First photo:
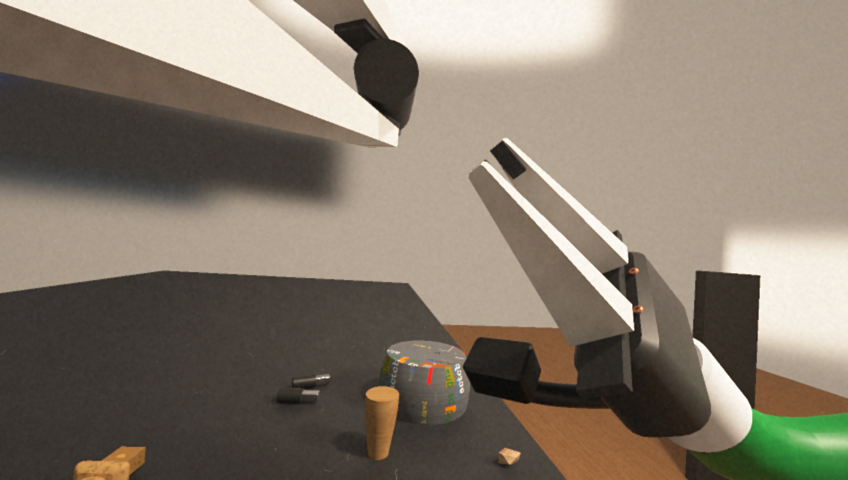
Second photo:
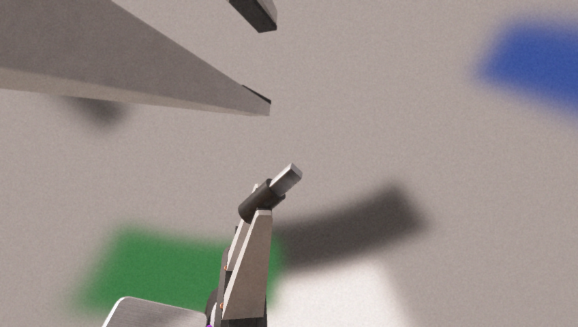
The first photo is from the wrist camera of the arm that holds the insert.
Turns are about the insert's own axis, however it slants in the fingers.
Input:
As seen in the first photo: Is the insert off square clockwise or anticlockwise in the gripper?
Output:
Anticlockwise
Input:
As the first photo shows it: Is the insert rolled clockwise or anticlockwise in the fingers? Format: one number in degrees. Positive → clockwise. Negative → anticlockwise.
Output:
-20
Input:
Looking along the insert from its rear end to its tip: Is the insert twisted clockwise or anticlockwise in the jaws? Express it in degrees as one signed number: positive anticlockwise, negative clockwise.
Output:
+20
